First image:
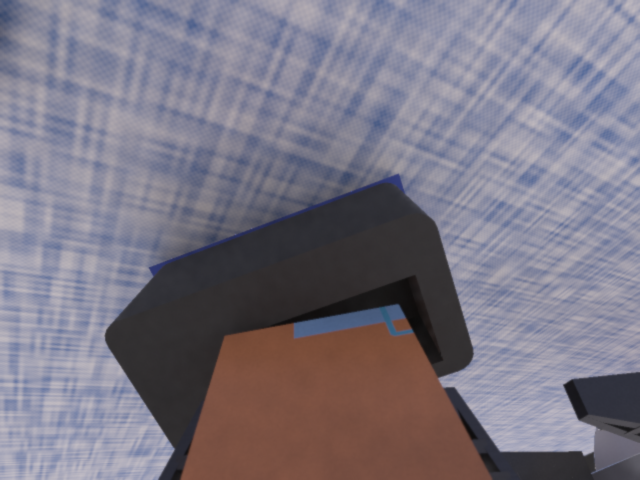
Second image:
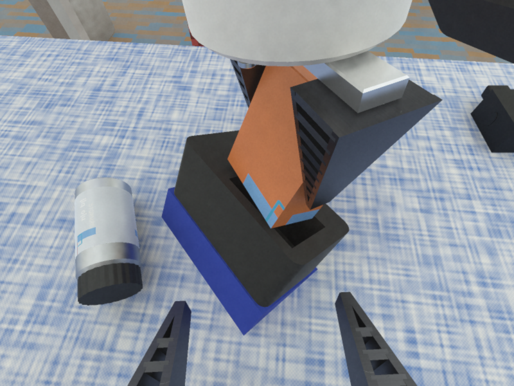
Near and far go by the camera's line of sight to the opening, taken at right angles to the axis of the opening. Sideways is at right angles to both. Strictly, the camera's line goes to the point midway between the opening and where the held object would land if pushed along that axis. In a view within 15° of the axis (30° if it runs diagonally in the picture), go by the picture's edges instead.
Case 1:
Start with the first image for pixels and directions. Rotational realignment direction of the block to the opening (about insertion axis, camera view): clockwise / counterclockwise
counterclockwise
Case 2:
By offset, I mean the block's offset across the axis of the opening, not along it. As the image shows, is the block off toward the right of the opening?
No
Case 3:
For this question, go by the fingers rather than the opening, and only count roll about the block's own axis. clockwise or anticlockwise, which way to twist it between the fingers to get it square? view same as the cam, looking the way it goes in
clockwise
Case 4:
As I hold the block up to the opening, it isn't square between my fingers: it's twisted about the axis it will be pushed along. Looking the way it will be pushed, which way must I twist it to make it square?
Clockwise
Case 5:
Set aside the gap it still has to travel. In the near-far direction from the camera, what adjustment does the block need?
Move it nearer the camera.
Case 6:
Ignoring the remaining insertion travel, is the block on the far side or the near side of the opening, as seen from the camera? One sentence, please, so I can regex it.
It is on the far side.
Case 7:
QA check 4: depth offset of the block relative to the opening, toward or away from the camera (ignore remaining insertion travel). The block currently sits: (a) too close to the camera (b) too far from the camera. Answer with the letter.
b
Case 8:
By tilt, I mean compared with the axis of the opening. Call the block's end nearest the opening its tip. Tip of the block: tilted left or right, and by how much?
Left by 2°
